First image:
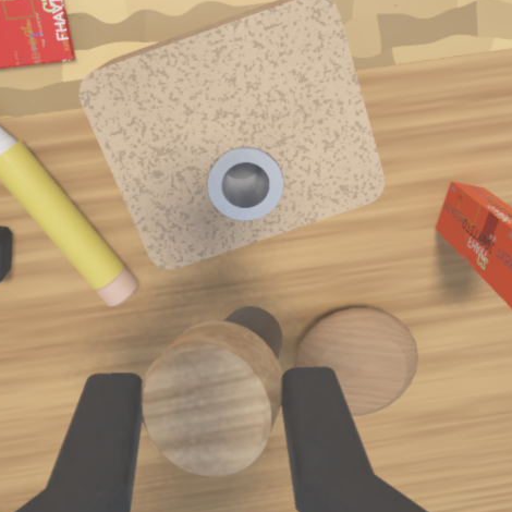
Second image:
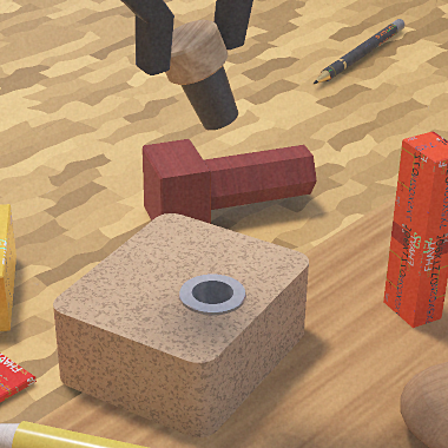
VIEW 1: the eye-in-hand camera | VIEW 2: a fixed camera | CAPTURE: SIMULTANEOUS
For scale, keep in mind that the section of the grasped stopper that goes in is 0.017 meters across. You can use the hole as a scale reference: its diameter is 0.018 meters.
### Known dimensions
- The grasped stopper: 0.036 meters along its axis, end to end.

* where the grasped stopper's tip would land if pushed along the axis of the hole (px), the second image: [218, 303]
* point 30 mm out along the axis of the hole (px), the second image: [213, 232]
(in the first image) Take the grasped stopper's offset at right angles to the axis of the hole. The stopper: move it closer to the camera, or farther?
Closer
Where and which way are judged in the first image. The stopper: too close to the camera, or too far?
Too far
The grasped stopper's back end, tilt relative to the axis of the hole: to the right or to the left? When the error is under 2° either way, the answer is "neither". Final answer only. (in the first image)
left
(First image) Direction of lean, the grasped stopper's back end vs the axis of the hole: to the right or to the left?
left
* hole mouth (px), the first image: [245, 185]
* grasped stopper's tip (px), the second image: [220, 119]
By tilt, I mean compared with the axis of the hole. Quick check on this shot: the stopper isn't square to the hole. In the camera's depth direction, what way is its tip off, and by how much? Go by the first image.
Away from the camera, 15°
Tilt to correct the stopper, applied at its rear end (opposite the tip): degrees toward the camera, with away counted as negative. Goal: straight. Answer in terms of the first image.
-15°
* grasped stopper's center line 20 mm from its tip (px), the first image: [228, 373]
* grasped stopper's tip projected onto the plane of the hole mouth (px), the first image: [236, 205]
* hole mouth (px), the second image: [212, 292]
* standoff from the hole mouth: 84.9 mm
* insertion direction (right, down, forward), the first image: [-0.07, -0.31, 0.95]
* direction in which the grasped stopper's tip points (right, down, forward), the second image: [0.39, 0.72, 0.58]
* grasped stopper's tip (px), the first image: [252, 336]
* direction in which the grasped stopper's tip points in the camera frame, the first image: [0.24, -0.09, 0.97]
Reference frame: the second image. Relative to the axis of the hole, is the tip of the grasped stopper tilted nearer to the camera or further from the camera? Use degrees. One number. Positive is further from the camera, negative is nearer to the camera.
3
